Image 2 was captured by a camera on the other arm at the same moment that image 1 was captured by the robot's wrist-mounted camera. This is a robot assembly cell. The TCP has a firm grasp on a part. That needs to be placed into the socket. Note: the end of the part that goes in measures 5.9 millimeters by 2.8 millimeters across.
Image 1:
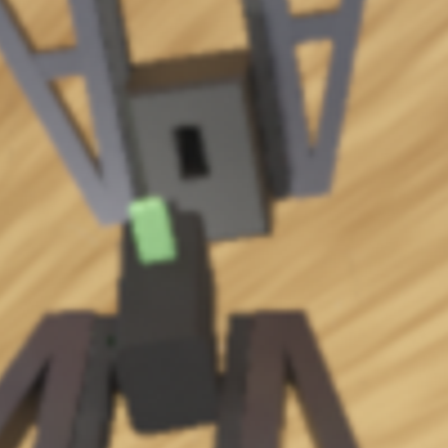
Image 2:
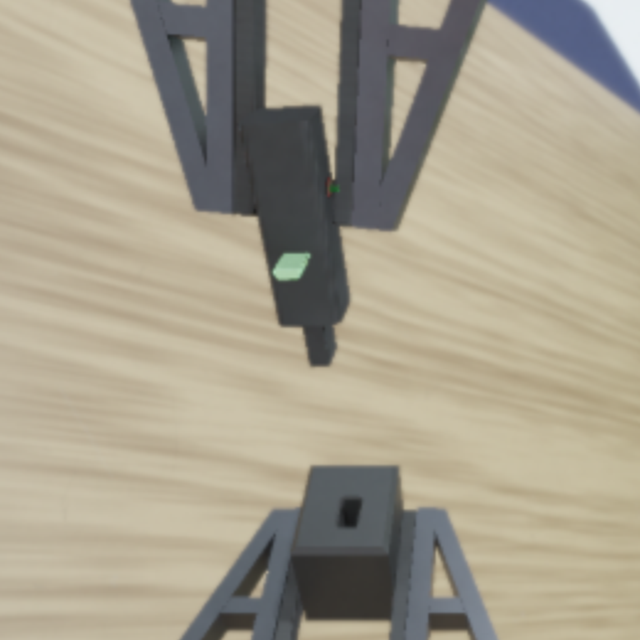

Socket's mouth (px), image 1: (191, 152)
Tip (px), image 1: (169, 226)
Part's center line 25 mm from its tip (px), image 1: (168, 359)
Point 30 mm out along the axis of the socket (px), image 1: (167, 233)
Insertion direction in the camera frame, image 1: [-0.04, -0.36, 0.93]
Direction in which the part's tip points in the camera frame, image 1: [-0.12, -0.51, 0.85]
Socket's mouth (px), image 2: (348, 512)
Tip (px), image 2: (323, 357)
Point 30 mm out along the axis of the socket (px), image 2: (320, 343)
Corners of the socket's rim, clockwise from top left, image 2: (341, 498), (361, 498), (356, 526), (336, 526)
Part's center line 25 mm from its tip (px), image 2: (288, 155)
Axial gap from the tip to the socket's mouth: 27.8 mm
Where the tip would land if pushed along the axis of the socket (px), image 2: (349, 512)
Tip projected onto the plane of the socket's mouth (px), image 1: (190, 152)
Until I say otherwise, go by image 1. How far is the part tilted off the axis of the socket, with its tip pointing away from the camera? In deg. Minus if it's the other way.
-8.0
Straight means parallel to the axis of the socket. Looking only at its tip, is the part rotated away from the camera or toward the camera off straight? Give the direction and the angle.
Toward the camera, 8.0°
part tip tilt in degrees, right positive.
-7.1
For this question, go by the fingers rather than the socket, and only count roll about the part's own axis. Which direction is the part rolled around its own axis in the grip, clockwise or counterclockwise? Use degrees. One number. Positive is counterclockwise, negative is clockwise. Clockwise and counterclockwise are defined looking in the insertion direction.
5.7
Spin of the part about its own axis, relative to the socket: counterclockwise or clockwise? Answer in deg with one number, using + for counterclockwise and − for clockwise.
0.0
